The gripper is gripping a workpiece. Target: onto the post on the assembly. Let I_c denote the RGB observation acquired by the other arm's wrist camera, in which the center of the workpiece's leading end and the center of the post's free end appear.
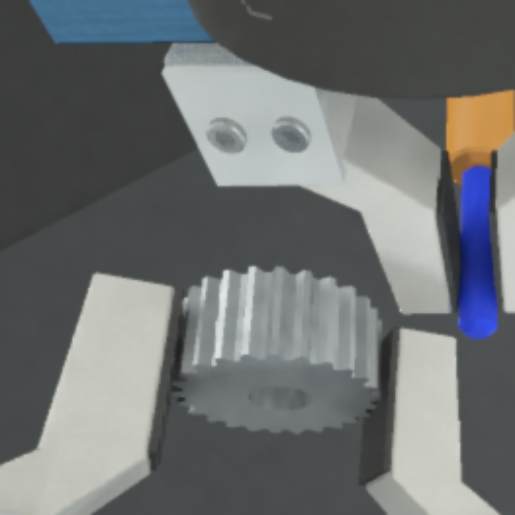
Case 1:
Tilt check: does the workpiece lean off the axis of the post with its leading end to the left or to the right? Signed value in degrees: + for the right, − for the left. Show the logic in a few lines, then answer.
Leading end at (286, 319)
10 mm back along its center line: (282, 377)
If it were straight, that would be at (279, 380)
The difference has a component of 4.0 px to the right
At about 7.07 px/mm, that's 4.0 / 7.07 = 0.6 mm
Its back end leans asin(0.6 / 10) = 3° that way, so its leading end points to the left
So: -3
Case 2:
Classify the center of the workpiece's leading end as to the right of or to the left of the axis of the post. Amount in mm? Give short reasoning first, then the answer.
Leading end at (286, 319), post at (478, 334)
Gap along the axis ≈ 2.6 mm
Pushed straight on, it lands at (287, 304)
Its miss has a component of 191.2 px to the left
Scale that way ≈ 6.18 px/mm
Offset = 191.2 / 6.18 = 30.9 mm
So: 30.9 mm left
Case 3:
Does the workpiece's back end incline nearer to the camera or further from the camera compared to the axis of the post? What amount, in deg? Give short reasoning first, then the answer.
Leading end at (286, 319)
10 mm back along its center line: (282, 377)
If it were straight, that would be at (279, 380)
The difference has a component of 2.5 px nearer to the camera
At about 2.32 px/mm, that's 2.5 / 2.32 = 1.1 mm
Its back end leans asin(1.1 / 10) = 6° that way, so its leading end points further from the camera
So: 6° nearer
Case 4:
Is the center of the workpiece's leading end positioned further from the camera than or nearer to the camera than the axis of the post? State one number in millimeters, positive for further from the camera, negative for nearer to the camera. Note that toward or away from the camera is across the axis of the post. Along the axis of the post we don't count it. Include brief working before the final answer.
Leading end at (286, 319), post at (478, 334)
Gap along the axis ≈ 2.6 mm
Pushed straight on, it lands at (287, 304)
Its miss has a component of 14.4 px nearer to the camera
Scale that way ≈ 2.46 px/mm
Offset = 14.4 / 2.46 = 5.9 mm
So: -5.9
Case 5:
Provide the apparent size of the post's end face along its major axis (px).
22
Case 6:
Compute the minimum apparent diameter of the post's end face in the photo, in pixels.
9
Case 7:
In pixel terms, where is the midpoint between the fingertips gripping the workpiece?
(287, 326)
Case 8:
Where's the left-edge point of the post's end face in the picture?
(466, 333)
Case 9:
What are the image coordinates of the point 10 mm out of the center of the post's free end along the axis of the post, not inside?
(477, 388)
